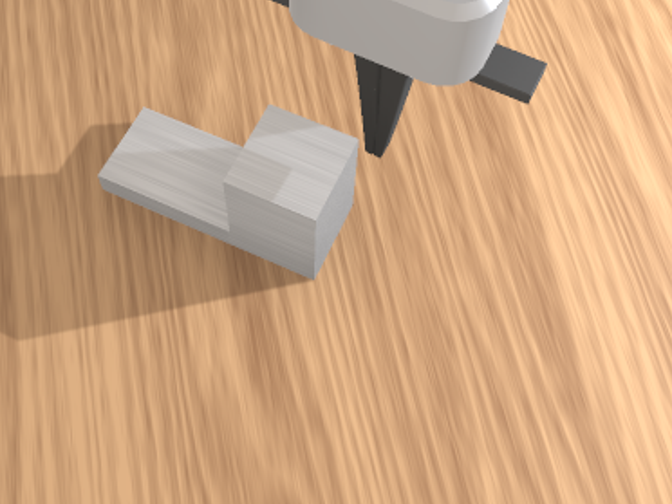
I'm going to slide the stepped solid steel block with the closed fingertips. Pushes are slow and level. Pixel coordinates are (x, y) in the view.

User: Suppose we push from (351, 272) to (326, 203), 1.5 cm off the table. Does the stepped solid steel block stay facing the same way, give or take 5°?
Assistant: No
